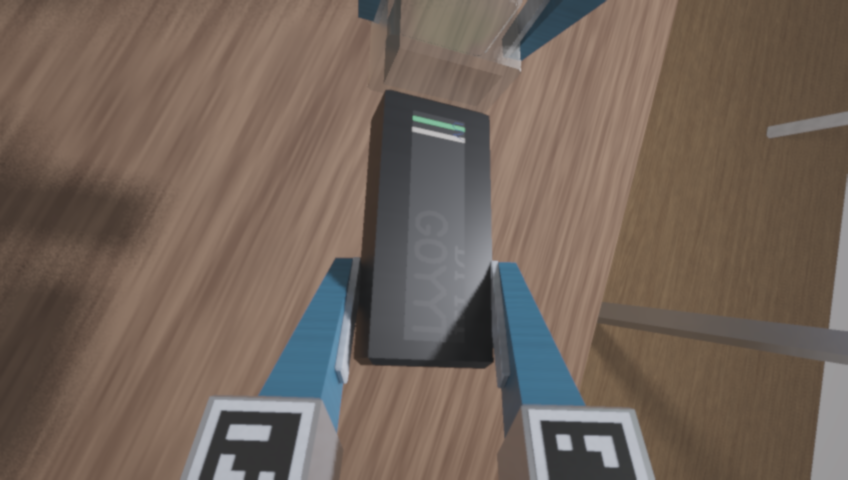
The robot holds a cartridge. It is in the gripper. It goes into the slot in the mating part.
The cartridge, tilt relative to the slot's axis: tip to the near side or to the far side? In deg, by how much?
Far side, 0.3 degrees

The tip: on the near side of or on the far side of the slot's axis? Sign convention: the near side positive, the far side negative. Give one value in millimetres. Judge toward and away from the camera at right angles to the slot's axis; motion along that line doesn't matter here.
+0.6

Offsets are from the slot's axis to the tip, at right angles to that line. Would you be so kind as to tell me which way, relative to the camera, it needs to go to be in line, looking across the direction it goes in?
Away from the camera

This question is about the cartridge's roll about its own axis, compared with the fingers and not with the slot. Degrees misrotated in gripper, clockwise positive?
+20.5°

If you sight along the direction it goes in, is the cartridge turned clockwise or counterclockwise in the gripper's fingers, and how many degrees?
Clockwise, 20.5 degrees

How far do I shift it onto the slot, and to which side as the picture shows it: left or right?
3.2 mm to the right

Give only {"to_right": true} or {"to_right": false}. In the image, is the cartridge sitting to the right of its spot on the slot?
{"to_right": false}

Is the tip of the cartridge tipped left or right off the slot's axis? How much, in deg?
Right, 0.8 degrees

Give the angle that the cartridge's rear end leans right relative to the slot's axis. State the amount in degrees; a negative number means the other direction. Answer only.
-0.8
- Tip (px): (429, 113)
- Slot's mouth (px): (442, 80)
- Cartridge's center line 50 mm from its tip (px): (423, 313)
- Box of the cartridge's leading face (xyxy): [377, 89, 481, 133]
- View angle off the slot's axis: 53.2 degrees
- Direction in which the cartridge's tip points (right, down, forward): [0.03, -0.96, 0.29]
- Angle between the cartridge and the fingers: 24.5 degrees
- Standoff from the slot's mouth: 10.2 mm
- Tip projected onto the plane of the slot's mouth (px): (429, 78)
